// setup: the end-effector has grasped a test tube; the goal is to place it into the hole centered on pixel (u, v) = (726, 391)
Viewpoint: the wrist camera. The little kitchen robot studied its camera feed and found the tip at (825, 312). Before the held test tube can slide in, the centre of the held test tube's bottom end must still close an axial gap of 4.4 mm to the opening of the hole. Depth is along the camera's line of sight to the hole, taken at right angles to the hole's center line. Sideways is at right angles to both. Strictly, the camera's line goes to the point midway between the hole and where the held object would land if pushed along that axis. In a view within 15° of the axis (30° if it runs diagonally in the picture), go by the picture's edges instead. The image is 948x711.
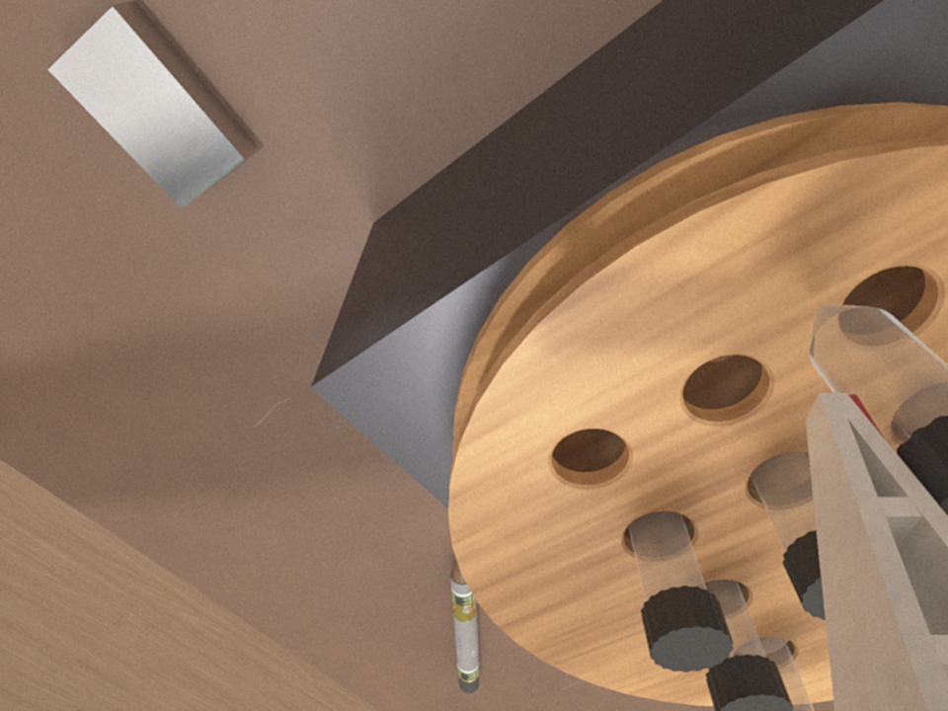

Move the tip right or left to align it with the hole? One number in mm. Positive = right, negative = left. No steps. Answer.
-19.9

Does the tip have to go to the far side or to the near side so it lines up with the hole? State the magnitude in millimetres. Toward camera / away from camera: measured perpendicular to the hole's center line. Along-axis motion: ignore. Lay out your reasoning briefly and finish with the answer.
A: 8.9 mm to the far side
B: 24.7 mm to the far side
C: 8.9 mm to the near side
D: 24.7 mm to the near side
Tip at (825, 312), hole at (726, 391)
Gap along the axis ≈ 4.4 mm
Pushed straight in, it lands at (813, 298)
Its miss has a component of 39.9 px to the near side
Scale that way ≈ 4.47 px/mm
Offset = 39.9 / 4.47 = 8.9 mm
Answer: A

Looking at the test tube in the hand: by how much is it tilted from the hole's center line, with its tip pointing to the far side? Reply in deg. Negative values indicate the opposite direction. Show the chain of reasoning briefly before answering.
If it were straight, the test tube would be seen about 41° from end-on
It's seen about 34° from end-on
Its rear end leans 41 - 34 = 7° to the near side, so its tip points to the far side
Answer: 7
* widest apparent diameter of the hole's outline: 90 px
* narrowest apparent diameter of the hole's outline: 63 px
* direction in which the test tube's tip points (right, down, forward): [0.09, -0.49, 0.87]
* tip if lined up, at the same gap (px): (734, 406)
